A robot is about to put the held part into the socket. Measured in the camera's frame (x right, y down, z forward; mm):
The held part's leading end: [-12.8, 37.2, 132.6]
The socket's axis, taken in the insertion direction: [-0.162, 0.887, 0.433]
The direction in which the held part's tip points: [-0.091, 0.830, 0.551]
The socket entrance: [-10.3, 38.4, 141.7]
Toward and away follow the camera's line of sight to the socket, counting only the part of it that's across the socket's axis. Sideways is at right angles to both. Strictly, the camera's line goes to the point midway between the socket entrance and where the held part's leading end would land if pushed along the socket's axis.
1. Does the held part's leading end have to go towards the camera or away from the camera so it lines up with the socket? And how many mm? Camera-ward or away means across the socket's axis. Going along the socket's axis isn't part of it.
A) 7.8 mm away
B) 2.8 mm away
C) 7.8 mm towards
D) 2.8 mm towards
A
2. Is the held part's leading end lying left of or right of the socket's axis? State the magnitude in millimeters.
left, 3.0 mm
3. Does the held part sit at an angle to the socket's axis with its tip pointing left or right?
right
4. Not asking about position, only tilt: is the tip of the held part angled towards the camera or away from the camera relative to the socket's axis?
away
